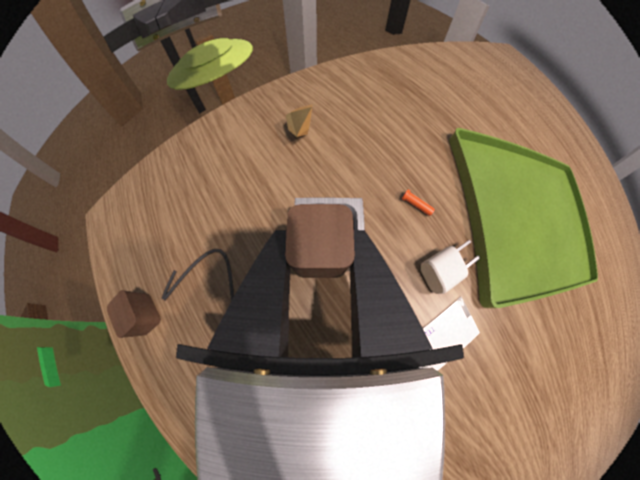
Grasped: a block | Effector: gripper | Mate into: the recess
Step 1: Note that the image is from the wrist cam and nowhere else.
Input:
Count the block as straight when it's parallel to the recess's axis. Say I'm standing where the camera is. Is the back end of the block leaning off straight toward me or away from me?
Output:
Away
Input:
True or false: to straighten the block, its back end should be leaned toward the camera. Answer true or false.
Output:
true
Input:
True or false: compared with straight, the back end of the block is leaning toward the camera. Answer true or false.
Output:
false
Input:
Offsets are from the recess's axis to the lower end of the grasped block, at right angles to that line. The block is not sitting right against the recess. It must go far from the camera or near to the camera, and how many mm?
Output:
Far from the camera, by 13.3 mm.
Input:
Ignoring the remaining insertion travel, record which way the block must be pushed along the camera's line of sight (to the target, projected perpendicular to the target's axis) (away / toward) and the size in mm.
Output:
Away, 13.3 mm
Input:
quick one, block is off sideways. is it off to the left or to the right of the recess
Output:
to the left
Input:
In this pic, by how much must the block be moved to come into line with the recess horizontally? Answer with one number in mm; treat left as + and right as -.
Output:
-3.9 mm
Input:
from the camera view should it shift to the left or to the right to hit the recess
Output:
to the right
